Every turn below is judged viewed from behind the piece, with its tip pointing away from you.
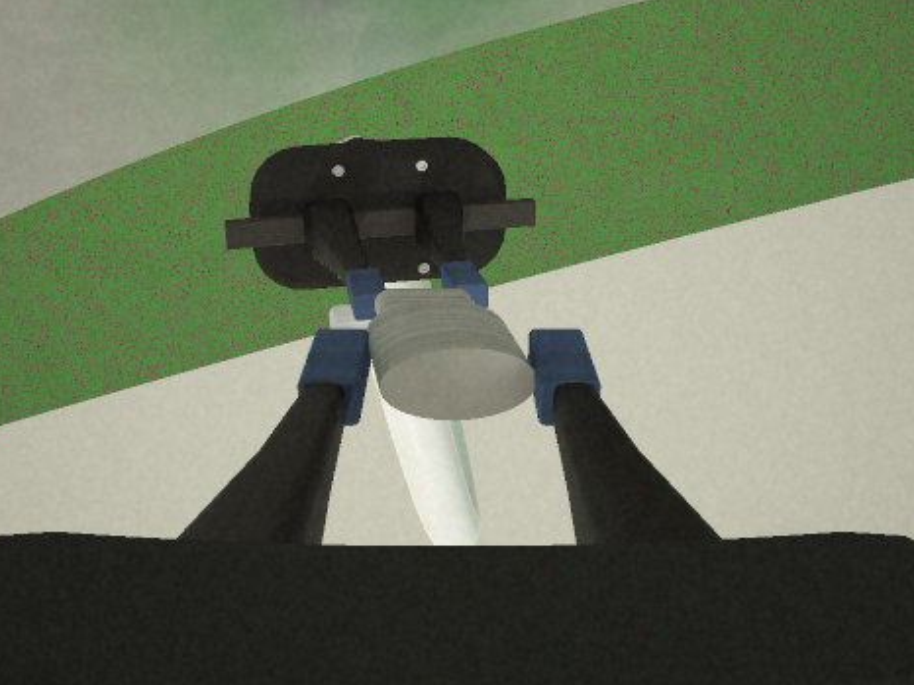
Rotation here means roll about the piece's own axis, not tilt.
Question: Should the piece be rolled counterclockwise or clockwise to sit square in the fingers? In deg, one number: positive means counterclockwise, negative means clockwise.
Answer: 5
